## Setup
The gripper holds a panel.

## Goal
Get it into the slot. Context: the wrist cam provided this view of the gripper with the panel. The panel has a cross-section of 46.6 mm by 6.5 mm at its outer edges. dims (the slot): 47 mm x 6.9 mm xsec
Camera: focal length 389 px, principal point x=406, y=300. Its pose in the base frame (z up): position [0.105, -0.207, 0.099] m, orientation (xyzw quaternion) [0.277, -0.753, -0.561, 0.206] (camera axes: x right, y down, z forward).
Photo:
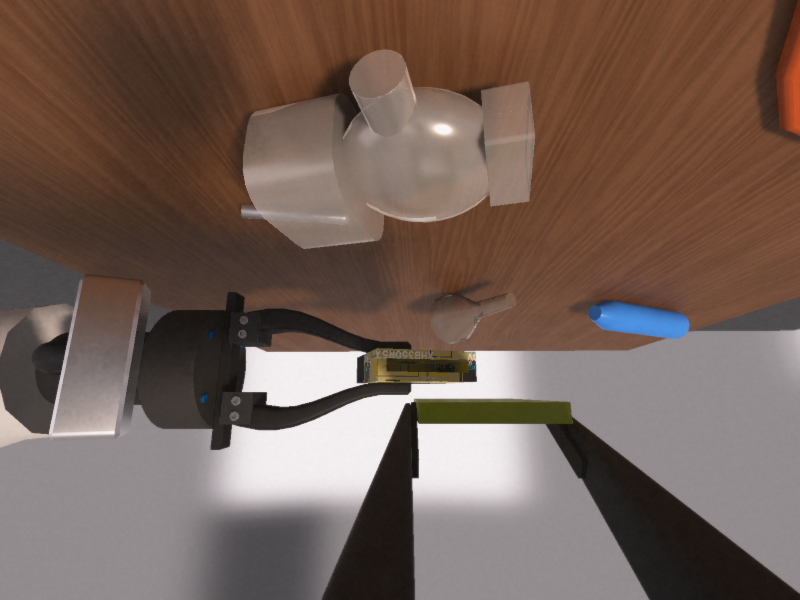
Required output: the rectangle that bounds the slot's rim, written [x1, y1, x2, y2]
[386, 358, 468, 372]
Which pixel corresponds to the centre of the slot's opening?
x=428, y=365
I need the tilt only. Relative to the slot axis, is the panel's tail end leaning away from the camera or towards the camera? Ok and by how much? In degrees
18° towards
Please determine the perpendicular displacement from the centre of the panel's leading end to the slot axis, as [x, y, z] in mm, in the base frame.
[11.9, 3.8, -19.9]
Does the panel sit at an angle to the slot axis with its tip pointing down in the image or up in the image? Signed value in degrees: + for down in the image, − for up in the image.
1
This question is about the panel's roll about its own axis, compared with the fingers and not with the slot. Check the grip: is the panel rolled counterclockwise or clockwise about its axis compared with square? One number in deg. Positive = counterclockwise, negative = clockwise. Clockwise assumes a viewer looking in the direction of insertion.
0
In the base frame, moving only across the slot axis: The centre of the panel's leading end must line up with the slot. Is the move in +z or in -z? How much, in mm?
19.9 mm -z
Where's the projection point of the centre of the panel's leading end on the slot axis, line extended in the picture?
x=436, y=364
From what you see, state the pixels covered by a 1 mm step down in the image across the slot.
1.9
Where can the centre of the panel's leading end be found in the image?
x=459, y=404
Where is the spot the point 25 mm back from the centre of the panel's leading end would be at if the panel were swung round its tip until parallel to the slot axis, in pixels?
x=483, y=406
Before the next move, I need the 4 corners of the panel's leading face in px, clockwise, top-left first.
x=413, y=398, x=504, y=398, x=505, y=411, x=413, y=411
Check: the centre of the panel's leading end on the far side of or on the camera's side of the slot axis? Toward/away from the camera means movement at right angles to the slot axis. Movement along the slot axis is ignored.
Far side
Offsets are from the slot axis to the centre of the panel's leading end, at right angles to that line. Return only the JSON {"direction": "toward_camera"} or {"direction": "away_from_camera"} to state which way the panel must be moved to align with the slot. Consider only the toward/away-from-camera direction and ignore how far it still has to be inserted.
{"direction": "toward_camera"}
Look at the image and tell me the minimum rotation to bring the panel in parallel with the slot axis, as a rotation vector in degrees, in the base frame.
[1, -1, -18]
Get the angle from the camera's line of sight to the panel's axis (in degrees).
8
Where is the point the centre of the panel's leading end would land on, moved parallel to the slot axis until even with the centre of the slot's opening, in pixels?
x=450, y=404
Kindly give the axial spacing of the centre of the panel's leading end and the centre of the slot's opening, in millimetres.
11.2
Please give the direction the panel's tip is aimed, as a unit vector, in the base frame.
[-0.65, 0.76, -0.06]
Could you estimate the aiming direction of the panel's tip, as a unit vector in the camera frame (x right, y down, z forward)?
[0.00, 0.23, 0.97]
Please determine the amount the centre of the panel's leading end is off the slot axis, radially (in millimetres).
23.5
